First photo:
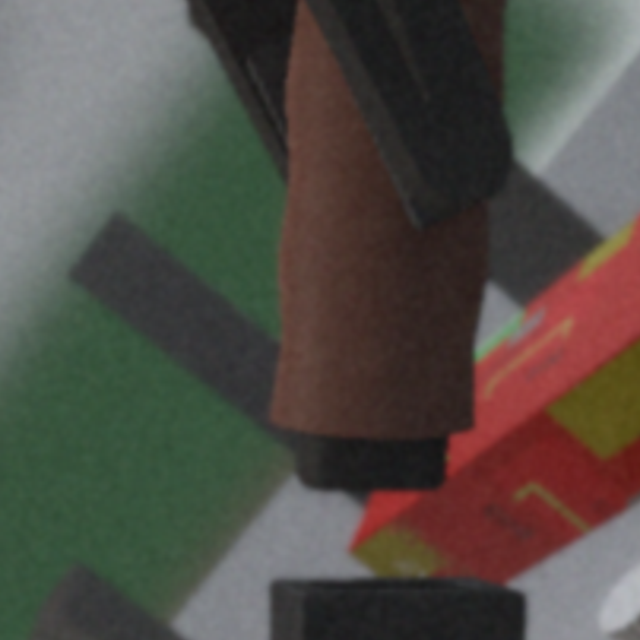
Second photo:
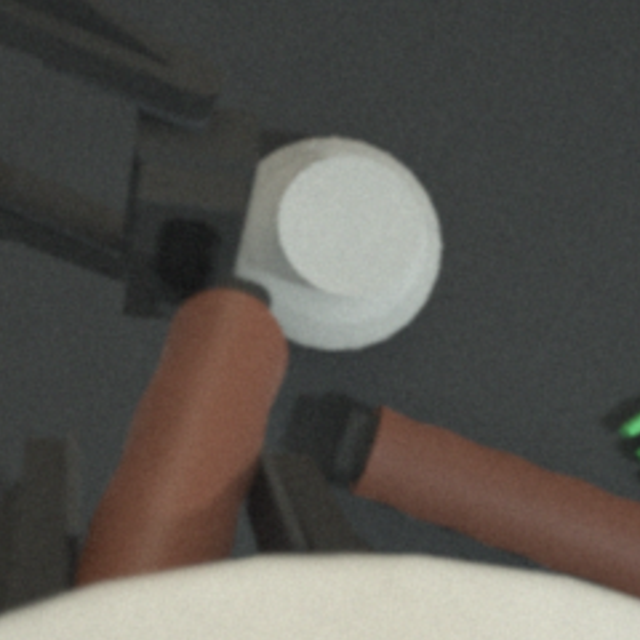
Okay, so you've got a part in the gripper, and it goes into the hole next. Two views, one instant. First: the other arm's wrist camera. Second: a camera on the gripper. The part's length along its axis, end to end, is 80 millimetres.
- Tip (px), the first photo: x=369, y=482
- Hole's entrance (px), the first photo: x=394, y=584
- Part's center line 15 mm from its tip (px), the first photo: x=379, y=342
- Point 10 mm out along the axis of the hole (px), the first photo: x=396, y=485
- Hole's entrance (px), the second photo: x=181, y=266
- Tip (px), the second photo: x=236, y=320
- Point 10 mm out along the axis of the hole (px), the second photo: x=178, y=315
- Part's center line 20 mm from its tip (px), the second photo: x=200, y=425
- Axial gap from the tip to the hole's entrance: 10.0 mm
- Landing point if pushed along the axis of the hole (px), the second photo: x=237, y=271
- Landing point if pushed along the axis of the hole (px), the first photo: x=368, y=576
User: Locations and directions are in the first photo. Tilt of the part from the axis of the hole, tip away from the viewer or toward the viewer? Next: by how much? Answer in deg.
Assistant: Away, 12 degrees
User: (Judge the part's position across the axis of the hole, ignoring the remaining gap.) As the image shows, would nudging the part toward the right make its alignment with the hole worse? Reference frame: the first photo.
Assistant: No
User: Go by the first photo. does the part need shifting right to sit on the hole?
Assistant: yes
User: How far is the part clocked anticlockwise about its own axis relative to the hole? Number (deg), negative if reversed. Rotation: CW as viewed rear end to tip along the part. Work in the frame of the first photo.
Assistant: 0
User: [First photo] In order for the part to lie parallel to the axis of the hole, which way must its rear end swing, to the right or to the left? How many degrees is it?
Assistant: Left, 3 degrees
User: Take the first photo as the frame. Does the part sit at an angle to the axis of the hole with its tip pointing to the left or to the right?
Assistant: Left
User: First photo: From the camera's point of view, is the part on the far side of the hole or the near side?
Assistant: The far side
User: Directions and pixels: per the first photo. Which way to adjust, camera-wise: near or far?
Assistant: Near.
